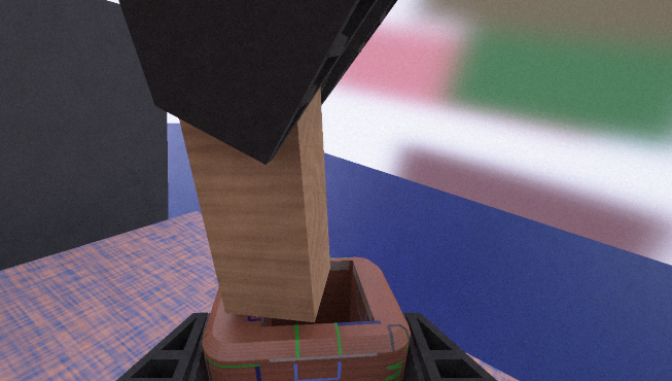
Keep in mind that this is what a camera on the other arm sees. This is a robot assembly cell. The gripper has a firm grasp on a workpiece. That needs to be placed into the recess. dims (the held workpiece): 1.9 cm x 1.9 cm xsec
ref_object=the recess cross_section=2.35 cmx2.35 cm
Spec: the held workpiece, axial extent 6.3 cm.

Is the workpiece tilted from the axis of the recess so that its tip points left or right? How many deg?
4 degrees right
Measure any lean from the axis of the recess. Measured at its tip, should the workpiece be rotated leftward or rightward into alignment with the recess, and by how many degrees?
Leftward, 4°
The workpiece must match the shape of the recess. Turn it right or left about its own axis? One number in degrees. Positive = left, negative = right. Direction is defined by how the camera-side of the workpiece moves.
-16
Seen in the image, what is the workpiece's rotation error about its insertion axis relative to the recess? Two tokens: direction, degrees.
clockwise 16
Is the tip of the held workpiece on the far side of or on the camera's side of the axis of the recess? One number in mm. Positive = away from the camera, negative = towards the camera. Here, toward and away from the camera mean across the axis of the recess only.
-3
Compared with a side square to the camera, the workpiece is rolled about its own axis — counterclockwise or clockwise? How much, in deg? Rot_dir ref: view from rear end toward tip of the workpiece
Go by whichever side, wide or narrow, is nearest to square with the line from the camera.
22 degrees clockwise
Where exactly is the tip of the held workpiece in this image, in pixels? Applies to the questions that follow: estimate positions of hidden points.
x=282, y=291
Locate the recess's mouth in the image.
x=313, y=288
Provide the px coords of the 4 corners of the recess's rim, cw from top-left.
x=267, y=264, x=352, y=260, x=374, y=320, x=260, y=326
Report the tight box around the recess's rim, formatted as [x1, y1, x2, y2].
[260, 260, 374, 326]
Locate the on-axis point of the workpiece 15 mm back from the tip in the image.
x=274, y=232
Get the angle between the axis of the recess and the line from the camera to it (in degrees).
53
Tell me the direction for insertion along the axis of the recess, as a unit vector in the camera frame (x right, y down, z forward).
[0.01, 0.91, 0.42]
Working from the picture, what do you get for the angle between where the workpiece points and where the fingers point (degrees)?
31
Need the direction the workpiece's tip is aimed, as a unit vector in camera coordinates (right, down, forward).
[0.08, 0.91, 0.42]
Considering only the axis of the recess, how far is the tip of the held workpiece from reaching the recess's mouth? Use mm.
2 mm
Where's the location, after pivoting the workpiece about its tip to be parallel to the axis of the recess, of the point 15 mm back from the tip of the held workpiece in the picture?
x=279, y=232
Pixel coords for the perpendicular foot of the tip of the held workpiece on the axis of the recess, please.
x=313, y=283
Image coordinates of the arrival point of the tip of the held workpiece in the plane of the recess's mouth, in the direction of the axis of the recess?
x=283, y=296
